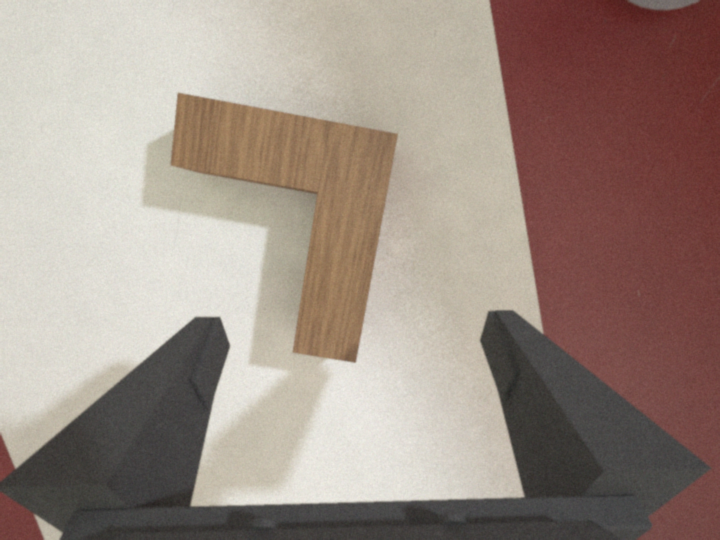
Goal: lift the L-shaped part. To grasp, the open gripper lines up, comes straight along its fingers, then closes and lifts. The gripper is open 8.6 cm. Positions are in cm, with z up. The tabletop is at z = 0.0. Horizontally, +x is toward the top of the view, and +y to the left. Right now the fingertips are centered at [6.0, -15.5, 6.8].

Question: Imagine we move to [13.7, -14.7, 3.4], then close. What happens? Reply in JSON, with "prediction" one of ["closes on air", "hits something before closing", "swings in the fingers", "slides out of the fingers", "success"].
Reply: {"prediction": "closes on air"}

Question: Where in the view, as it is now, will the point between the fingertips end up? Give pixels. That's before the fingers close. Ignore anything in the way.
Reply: [335, 113]

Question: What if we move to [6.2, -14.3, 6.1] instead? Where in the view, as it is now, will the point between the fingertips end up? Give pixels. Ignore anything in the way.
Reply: [321, 317]

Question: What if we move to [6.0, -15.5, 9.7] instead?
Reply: [355, 362]

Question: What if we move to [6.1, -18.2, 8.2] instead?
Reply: [449, 341]

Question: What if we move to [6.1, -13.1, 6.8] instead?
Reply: [283, 327]

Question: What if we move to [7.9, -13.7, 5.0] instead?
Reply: [308, 266]

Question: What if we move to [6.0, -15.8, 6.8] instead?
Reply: [366, 328]

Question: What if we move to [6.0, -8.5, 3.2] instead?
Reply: [192, 303]

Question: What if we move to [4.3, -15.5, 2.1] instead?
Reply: [355, 333]
